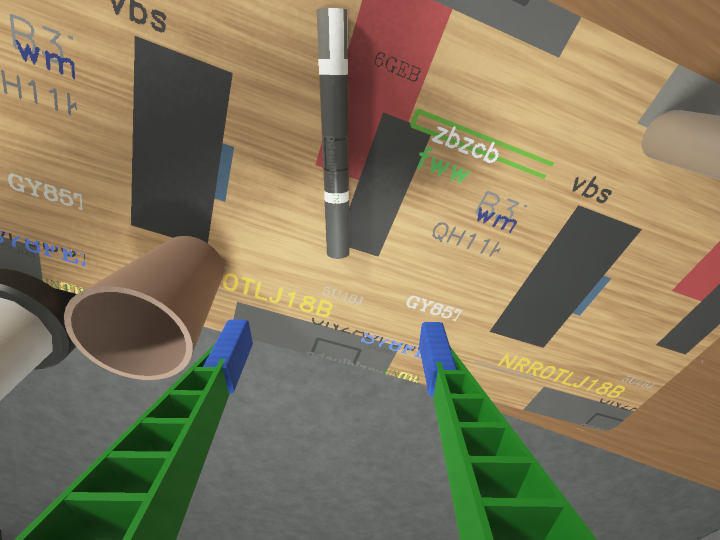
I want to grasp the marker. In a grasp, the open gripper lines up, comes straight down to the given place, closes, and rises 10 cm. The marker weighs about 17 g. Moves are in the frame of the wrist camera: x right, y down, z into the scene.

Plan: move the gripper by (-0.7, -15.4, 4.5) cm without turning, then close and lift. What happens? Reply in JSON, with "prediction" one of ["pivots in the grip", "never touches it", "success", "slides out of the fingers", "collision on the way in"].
{"prediction": "success"}

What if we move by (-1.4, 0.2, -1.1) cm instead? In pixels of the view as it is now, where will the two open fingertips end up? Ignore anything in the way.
(202, 342) and (386, 345)

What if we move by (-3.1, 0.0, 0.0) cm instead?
(172, 332) and (340, 334)

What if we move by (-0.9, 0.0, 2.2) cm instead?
(246, 323) and (392, 325)

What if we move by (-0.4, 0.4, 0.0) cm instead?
(241, 341) and (410, 343)

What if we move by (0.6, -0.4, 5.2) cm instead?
(292, 307) and (414, 308)

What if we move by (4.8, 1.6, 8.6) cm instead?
(368, 332) and (471, 334)

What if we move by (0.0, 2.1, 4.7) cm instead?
(279, 356) and (404, 357)
